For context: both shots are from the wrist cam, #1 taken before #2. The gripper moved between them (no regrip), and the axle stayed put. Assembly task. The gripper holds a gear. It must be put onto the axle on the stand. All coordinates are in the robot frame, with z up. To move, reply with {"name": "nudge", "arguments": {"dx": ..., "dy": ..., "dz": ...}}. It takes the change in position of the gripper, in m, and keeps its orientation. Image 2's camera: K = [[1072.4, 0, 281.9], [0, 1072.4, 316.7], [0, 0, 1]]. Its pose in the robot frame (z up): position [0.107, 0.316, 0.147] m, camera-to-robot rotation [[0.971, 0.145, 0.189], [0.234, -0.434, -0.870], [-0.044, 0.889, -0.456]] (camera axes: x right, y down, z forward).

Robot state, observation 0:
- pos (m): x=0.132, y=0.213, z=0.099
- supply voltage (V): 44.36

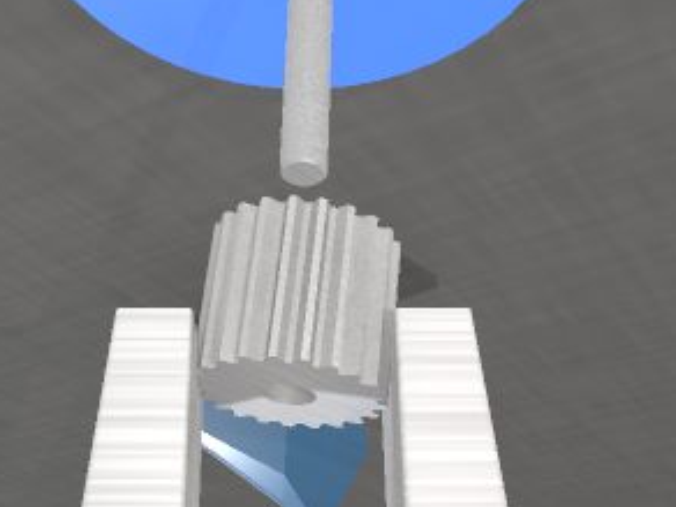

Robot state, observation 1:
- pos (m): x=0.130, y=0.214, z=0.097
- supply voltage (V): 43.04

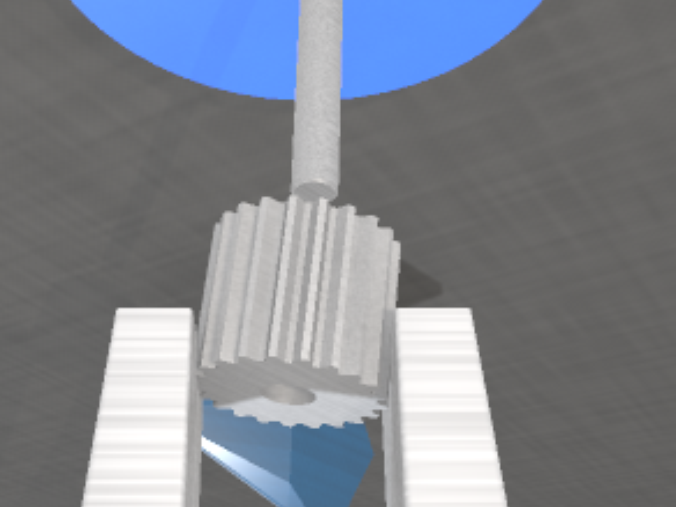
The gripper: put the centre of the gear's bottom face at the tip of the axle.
{"name": "nudge", "arguments": {"dx": 0.001, "dy": -0.002, "dz": -0.008}}

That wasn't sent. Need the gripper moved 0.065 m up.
{"name": "nudge", "arguments": {"dx": 0.000, "dy": 0.000, "dz": 0.065}}
